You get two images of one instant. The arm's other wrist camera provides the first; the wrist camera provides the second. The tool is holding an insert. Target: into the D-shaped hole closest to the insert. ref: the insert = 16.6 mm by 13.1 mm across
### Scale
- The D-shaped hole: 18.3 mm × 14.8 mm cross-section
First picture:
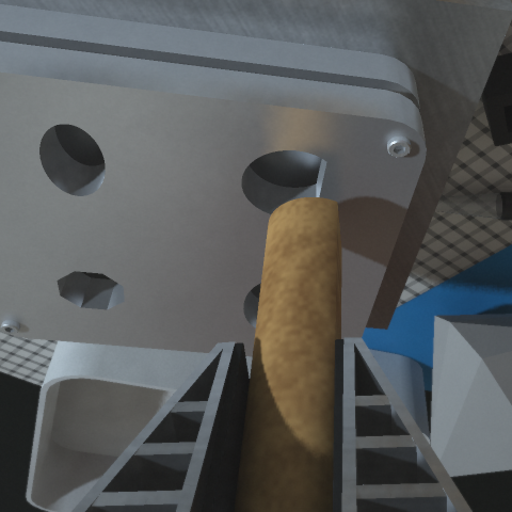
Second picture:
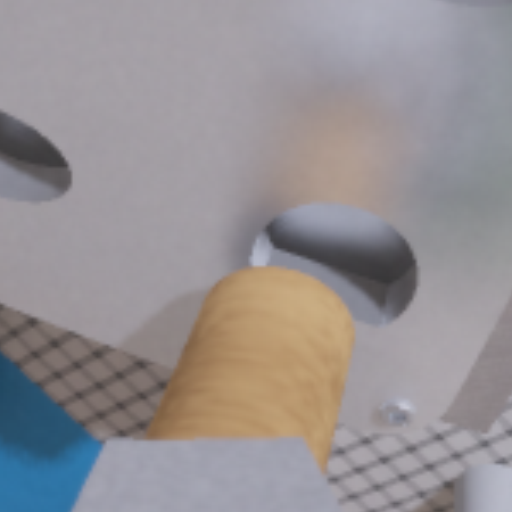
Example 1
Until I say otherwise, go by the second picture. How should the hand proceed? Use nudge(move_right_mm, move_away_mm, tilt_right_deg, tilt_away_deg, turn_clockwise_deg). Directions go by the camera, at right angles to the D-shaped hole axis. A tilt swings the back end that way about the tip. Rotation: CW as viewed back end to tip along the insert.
nudge(4.2, -4.7, 0, 1, 13)
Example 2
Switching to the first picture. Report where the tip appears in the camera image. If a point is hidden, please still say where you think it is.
(313, 227)
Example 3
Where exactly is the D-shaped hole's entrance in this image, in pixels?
(291, 185)
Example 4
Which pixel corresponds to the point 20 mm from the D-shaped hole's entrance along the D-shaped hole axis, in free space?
(284, 278)
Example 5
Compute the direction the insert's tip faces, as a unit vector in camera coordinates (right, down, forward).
[0.02, -0.65, 0.76]
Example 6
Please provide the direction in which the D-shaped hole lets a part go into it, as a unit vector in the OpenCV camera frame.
[0.00, -0.65, 0.76]
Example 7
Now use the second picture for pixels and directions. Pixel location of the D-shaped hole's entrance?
(333, 272)
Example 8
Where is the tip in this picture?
(277, 328)
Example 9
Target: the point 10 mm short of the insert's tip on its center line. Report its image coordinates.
(256, 392)
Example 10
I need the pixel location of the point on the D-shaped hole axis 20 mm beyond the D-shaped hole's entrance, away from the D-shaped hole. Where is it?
(300, 402)
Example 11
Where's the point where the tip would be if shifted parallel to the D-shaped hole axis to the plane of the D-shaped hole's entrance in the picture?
(288, 293)
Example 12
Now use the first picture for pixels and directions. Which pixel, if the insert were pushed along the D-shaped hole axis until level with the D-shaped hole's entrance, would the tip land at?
(314, 202)
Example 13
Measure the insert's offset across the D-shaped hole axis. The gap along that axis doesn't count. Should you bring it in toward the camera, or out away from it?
In toward the camera
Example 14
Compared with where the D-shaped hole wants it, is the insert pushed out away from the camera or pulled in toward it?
Pushed out
